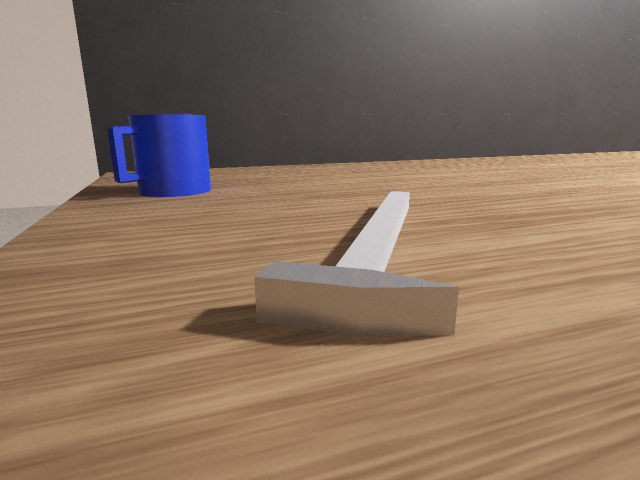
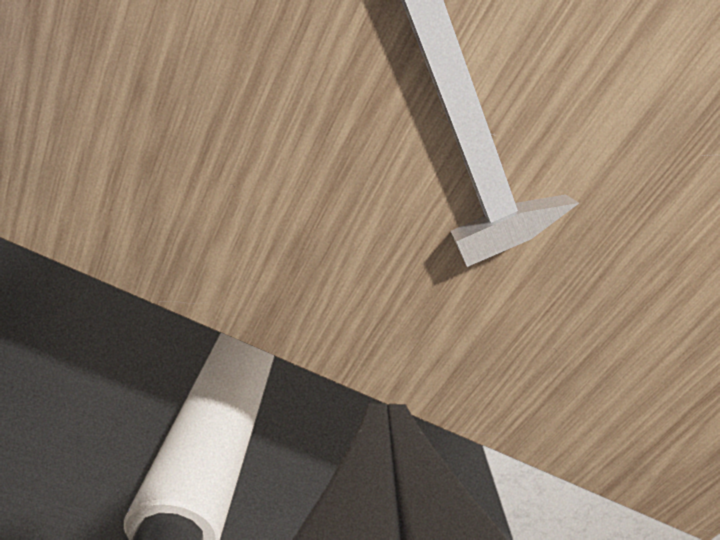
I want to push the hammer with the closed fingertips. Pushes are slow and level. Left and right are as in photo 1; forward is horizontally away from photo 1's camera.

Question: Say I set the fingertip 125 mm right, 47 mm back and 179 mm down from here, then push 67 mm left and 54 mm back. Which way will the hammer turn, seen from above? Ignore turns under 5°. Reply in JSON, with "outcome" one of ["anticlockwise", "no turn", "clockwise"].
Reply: {"outcome": "clockwise"}
